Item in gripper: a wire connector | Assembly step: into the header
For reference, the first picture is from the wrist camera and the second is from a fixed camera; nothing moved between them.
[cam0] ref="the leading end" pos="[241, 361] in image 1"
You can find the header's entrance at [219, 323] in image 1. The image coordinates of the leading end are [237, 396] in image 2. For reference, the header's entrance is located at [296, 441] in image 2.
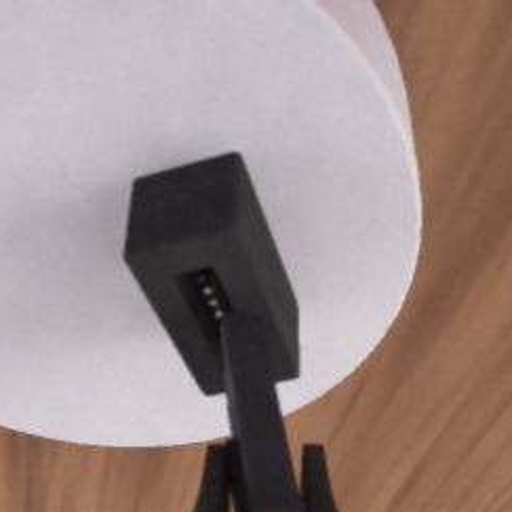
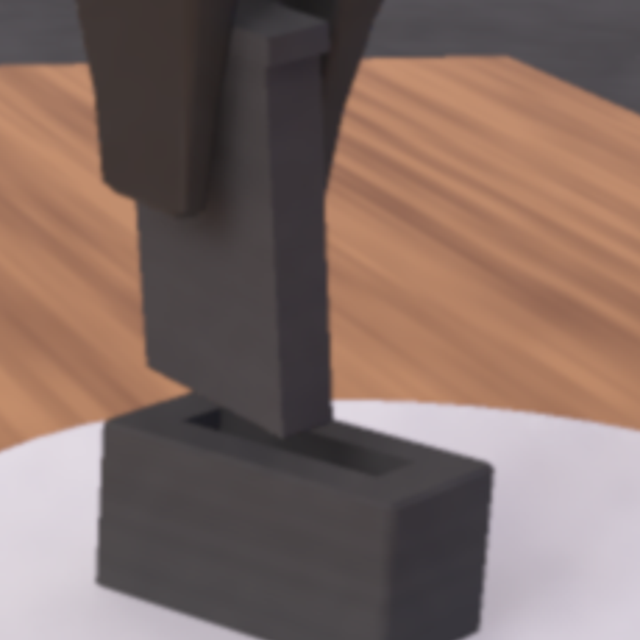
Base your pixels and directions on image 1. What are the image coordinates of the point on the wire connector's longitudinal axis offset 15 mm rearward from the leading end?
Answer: [260, 459]
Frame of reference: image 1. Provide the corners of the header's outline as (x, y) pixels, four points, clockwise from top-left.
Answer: [171, 275], [213, 265], [260, 365], [223, 373]
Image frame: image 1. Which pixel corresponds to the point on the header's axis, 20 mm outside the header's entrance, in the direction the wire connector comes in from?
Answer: [213, 461]
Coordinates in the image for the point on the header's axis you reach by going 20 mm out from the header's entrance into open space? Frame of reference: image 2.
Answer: [315, 169]
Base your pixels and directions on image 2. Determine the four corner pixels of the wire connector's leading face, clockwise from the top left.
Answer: [146, 370], [195, 354], [333, 423], [282, 441]
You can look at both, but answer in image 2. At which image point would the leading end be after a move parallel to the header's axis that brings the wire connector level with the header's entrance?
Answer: [235, 431]
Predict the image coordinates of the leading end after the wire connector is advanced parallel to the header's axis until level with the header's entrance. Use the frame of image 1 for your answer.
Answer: [242, 345]
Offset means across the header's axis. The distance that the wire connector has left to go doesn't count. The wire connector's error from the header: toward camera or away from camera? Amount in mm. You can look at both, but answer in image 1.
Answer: Away from camera, 4 mm.
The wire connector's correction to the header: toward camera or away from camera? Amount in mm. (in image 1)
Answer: Toward camera, 4 mm.
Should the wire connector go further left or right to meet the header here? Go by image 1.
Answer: left
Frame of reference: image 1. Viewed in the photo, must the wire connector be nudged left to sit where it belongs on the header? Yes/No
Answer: Yes
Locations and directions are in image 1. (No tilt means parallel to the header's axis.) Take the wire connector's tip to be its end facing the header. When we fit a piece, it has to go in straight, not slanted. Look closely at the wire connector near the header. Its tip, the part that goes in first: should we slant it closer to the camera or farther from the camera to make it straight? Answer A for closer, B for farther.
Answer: A
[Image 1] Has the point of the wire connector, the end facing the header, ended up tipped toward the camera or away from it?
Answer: Away from it
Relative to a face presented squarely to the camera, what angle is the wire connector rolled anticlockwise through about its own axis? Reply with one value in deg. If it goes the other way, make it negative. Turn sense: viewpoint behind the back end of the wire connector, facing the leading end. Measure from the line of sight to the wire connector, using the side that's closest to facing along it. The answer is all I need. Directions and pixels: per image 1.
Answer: -5.9
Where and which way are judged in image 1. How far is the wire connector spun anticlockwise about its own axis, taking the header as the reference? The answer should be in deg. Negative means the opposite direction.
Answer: -17.2
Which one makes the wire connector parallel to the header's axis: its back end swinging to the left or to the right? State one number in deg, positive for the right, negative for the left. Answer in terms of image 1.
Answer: -8.7
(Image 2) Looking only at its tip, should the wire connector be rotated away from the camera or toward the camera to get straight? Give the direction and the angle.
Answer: Toward the camera, 6.8°
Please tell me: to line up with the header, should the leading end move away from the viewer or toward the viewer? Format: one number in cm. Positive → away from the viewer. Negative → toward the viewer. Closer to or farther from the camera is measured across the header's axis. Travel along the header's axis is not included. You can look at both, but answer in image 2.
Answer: -0.1
